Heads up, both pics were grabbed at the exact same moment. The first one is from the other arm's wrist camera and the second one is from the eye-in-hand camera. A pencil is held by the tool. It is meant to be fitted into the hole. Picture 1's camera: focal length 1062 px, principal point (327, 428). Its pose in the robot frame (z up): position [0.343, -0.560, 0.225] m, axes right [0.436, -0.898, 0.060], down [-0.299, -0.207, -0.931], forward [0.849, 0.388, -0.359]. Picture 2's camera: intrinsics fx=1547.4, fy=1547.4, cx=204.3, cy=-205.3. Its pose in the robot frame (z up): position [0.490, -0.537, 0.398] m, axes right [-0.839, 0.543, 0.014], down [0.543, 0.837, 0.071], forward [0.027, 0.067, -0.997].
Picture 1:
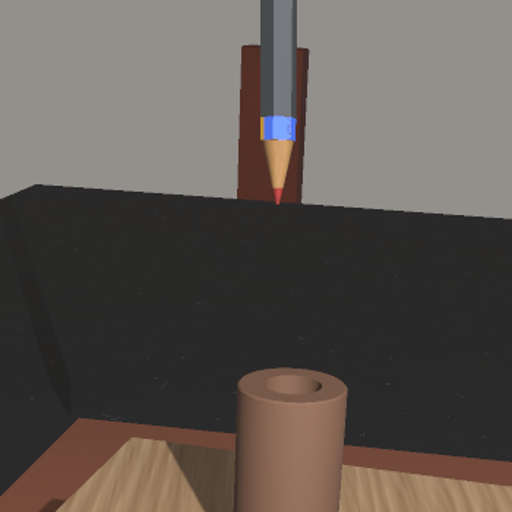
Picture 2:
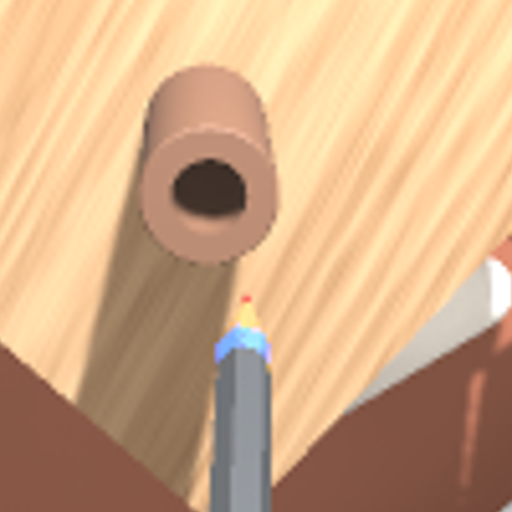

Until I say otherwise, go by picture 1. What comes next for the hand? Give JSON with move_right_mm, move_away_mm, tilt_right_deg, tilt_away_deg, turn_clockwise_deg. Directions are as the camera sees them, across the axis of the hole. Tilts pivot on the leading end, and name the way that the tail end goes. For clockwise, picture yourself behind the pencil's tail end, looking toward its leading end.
{"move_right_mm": 4.7, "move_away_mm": 0.9, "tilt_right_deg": 2, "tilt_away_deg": -11, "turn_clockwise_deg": 0}
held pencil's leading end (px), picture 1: (277, 203)
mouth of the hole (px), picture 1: (292, 384)
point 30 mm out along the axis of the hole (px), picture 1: (299, 241)
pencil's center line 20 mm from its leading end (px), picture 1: (278, 97)
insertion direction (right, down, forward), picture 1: [-0.06, 0.93, 0.36]
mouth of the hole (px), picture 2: (209, 196)
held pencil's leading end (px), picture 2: (246, 296)
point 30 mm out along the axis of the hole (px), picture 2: (212, 265)
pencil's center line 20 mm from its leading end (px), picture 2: (243, 386)
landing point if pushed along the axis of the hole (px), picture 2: (237, 205)
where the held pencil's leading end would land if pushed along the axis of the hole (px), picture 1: (269, 384)
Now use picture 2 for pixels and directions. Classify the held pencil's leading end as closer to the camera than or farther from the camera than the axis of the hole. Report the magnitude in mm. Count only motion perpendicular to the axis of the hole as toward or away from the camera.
1.9 mm farther
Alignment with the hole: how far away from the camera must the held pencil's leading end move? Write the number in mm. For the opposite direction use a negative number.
-1.9
